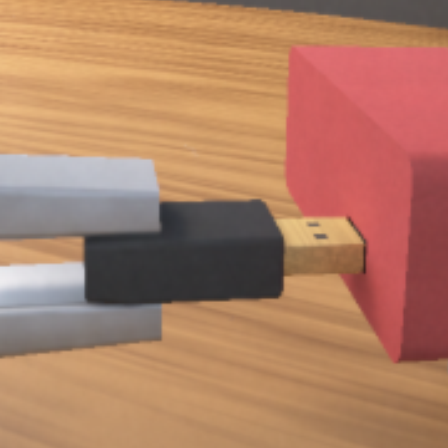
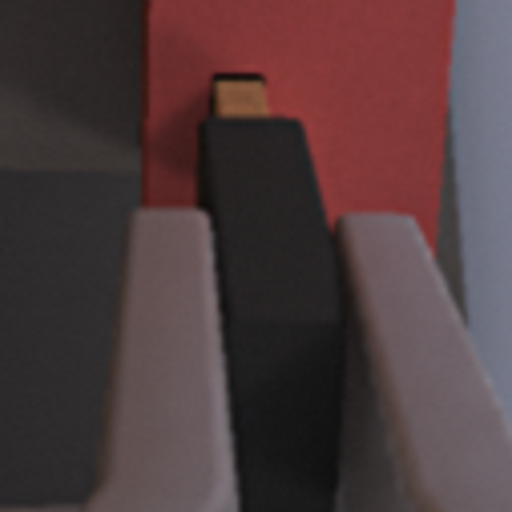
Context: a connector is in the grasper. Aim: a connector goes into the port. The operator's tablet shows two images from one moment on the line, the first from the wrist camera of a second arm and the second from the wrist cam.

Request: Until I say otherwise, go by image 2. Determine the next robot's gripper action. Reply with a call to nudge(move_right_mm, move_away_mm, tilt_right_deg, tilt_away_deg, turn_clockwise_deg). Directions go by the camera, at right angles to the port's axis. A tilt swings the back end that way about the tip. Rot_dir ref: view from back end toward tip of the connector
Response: nudge(0.1, -0.2, 0, -1, 0)
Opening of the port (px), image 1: [355, 243]
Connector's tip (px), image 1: [354, 244]
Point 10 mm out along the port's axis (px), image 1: [287, 246]
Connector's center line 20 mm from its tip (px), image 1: [217, 248]
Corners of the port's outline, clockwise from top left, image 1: [346, 213], [367, 241], [365, 275], [345, 245]
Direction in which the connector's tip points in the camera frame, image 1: [0.97, -0.04, 0.24]
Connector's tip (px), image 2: [236, 136]
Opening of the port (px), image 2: [236, 133]
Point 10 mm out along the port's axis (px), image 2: [244, 190]
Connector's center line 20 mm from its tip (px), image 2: [255, 261]
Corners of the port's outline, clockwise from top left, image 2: [211, 73], [265, 74], [260, 192], [207, 191]
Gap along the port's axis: 0.2 mm
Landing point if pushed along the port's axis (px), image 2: [235, 135]
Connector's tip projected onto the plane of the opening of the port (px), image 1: [356, 244]
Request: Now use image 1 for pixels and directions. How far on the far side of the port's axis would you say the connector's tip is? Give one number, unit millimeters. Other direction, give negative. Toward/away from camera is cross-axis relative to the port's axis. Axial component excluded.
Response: -0.2
